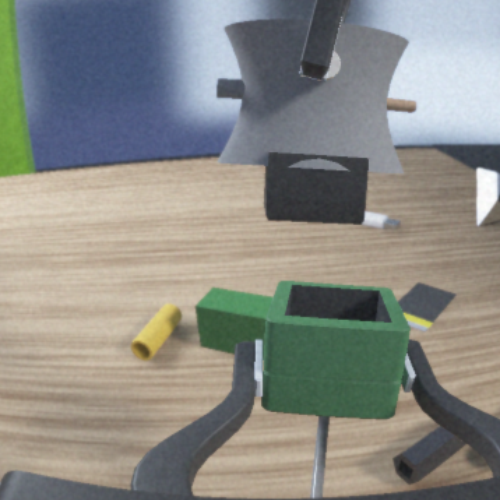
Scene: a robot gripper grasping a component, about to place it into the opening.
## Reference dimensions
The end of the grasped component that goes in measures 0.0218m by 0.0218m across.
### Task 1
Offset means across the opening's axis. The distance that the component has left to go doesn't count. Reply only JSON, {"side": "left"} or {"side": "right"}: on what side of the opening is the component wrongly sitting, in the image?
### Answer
{"side": "left"}
